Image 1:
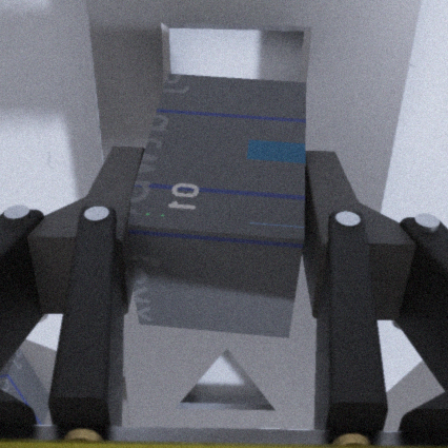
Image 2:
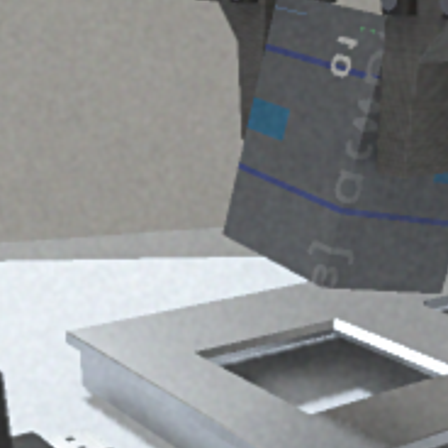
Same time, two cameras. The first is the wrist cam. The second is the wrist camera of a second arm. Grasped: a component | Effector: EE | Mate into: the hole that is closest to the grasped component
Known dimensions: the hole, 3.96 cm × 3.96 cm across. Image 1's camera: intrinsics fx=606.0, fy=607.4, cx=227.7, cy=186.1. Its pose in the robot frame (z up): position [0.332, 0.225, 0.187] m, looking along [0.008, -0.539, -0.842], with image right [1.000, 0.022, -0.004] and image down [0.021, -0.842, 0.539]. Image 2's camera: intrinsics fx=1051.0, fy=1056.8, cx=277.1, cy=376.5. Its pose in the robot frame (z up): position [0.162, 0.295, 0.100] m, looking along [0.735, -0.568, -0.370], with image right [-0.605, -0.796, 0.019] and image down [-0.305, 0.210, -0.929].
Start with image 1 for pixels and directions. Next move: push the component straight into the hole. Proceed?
Not yet. Tilt the component's tail end 6° right and 12° to the near side, pivoting on its leading end. Then guide it straight in.
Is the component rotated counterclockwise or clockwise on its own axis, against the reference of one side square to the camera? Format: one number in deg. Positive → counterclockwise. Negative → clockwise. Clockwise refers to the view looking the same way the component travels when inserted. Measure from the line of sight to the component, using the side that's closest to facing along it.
5
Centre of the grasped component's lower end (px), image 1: (235, 131)
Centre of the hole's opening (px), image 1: (234, 94)
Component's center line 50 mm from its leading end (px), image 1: (214, 276)
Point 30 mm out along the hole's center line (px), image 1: (235, 140)
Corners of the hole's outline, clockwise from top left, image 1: (168, 29), (304, 33), (293, 152), (172, 149)
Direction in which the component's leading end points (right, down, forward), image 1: [0.10, -0.70, 0.71]
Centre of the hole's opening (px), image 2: (324, 360)
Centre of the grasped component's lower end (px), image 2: (331, 264)
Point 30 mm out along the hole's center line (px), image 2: (328, 233)
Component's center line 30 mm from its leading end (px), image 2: (366, 130)
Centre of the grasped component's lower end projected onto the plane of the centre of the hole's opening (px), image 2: (327, 359)
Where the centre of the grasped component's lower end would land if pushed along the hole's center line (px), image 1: (234, 97)
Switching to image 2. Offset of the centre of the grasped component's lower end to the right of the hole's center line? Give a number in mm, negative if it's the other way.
0.8
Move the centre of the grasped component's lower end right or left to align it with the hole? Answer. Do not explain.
Left
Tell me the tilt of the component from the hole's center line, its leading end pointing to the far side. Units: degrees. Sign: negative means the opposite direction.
-4
